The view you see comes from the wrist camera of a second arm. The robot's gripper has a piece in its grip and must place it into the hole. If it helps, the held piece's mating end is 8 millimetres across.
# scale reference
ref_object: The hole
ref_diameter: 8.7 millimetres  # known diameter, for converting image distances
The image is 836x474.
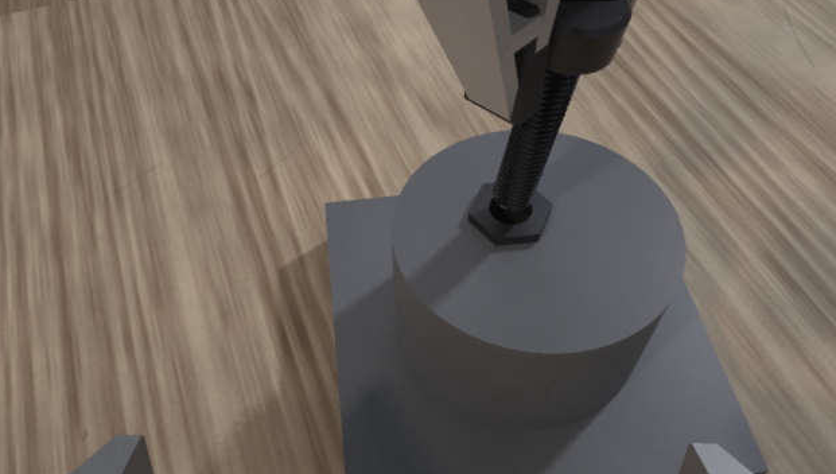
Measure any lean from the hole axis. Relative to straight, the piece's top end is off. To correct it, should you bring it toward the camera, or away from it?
away
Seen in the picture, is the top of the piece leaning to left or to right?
right
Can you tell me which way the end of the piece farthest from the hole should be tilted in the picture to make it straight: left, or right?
Left
